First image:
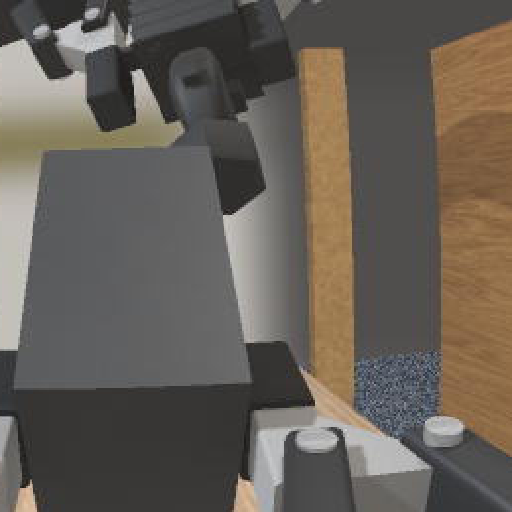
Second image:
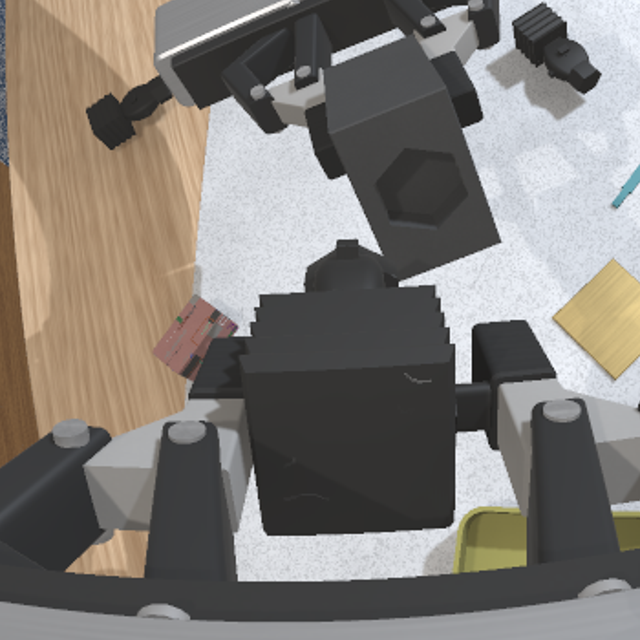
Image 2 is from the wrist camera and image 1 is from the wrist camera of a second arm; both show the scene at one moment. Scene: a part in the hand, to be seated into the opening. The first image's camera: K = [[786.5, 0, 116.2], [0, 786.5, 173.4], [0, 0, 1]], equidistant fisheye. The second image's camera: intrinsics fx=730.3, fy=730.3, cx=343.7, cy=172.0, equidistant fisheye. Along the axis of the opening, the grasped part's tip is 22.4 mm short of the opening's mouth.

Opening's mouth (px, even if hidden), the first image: (126, 244)
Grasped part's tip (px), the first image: (220, 186)
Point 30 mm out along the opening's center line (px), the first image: (124, 155)
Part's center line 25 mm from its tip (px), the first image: (206, 107)
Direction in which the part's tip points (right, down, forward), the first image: [0.03, 0.72, -0.69]
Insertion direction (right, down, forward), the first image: [0.00, 0.56, -0.83]
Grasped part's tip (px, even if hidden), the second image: (352, 286)
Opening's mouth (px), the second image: (421, 190)
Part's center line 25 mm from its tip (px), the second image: (352, 337)
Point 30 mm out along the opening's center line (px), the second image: (444, 256)
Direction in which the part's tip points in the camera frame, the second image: [0.01, -0.20, 0.98]
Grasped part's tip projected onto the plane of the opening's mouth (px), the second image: (346, 234)
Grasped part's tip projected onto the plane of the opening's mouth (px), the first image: (234, 256)
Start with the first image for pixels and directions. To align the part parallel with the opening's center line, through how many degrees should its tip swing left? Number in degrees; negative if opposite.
0
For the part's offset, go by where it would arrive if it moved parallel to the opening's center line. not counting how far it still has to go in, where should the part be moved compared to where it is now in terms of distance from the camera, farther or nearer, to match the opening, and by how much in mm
nearer, 5.6 mm
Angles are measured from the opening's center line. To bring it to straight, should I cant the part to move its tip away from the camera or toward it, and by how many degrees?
Tip toward the camera, 12°
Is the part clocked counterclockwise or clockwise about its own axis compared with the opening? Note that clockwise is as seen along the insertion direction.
Clockwise
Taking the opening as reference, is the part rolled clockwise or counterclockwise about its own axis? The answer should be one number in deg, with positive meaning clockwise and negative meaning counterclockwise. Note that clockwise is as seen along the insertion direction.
+19
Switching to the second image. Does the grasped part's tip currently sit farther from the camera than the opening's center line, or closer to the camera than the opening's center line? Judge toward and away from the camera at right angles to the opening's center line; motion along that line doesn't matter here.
Farther
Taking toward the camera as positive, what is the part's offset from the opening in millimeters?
-6.9 mm
